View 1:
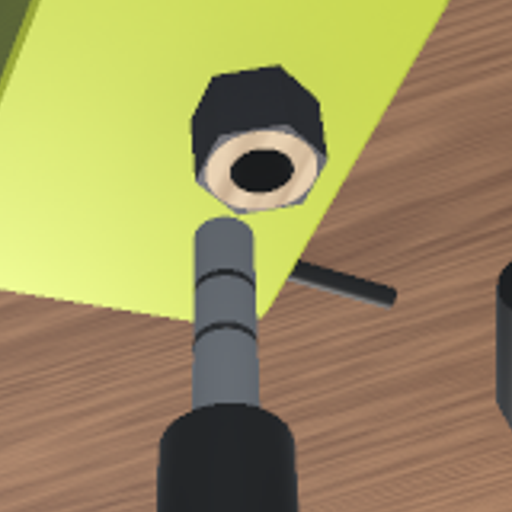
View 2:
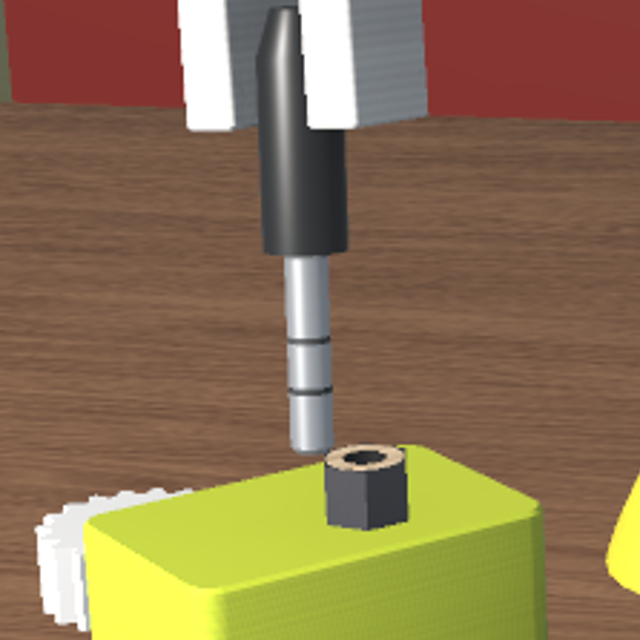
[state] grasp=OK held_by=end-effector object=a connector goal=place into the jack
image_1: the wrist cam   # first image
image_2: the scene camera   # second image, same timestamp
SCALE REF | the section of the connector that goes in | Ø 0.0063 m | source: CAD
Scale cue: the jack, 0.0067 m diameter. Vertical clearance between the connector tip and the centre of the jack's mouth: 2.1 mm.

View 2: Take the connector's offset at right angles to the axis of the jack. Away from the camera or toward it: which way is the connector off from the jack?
toward
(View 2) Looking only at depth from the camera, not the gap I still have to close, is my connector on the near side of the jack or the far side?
It's on the near side.
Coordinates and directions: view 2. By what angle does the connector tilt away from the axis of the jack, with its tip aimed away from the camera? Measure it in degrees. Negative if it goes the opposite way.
-7
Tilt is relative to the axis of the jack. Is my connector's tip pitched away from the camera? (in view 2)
No.
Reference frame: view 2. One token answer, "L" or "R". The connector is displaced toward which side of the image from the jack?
L
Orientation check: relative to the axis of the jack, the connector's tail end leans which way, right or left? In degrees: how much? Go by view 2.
Right, 1 degree
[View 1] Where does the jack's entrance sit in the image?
(262, 170)
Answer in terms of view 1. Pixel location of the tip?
(223, 233)
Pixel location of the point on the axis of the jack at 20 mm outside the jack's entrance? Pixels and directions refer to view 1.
(280, 318)
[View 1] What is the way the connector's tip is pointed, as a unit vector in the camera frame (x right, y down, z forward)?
[-0.11, -0.61, 0.78]
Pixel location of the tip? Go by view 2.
(312, 452)
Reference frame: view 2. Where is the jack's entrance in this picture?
(364, 457)
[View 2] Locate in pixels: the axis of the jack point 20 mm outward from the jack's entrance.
(358, 328)
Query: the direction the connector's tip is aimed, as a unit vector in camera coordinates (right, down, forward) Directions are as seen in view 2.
[0.01, 0.98, 0.22]
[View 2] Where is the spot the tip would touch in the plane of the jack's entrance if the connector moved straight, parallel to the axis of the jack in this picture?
(313, 465)
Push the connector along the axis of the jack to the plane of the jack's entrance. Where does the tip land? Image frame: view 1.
(222, 218)
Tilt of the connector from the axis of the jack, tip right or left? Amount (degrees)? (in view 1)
Right, 3 degrees
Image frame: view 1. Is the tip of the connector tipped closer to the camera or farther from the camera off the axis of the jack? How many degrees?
Farther, 6 degrees
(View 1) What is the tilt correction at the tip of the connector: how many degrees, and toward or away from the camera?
6° toward the camera
